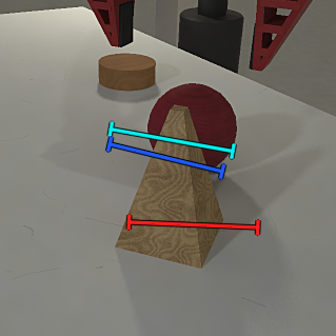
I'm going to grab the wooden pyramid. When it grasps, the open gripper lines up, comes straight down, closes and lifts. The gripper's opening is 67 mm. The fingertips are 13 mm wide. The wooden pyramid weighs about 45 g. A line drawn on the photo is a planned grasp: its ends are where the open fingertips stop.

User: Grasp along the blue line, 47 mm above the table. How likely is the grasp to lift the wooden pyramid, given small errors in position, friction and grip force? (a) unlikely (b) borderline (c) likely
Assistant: c
